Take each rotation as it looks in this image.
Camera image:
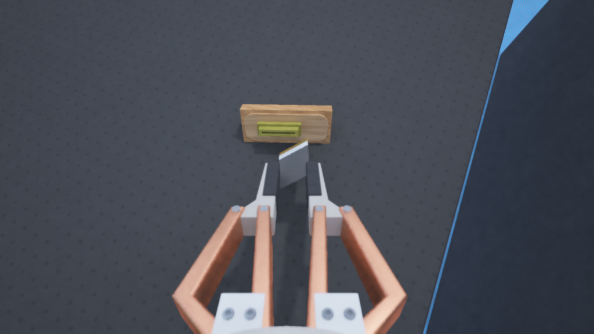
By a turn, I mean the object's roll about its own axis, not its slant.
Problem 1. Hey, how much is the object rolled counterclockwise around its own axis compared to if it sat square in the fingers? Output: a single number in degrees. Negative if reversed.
32
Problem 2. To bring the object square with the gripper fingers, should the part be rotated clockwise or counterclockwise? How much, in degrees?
Clockwise, 32 deg
